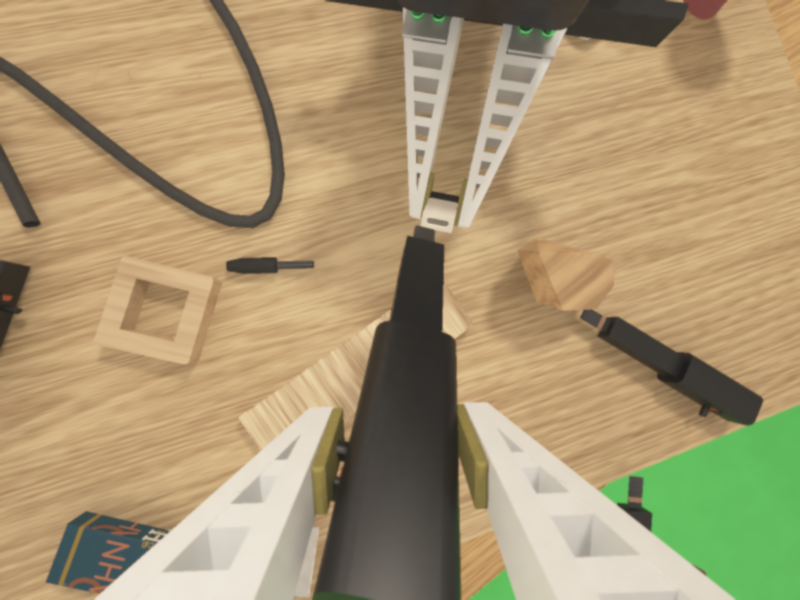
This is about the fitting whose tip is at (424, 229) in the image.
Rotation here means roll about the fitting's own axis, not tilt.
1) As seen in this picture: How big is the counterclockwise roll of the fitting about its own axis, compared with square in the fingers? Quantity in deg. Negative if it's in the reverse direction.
-13
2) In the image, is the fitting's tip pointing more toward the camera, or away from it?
Away
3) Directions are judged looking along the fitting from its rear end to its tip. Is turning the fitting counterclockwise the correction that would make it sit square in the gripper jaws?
Yes
